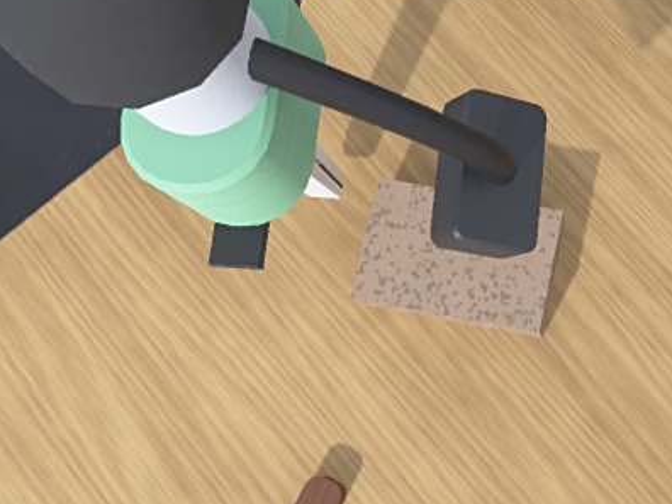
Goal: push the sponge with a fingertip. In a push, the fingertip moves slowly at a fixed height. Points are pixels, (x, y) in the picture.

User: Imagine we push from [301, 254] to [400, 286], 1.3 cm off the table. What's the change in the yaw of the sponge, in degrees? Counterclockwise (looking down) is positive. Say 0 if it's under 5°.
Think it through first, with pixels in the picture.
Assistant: In the picture, it goes mostly right.
The center of mass is at [460, 258].
The push's line passes below the center of mass.
Pushing right, below the center of mass, turns it counterclockwise.
Answer: 13
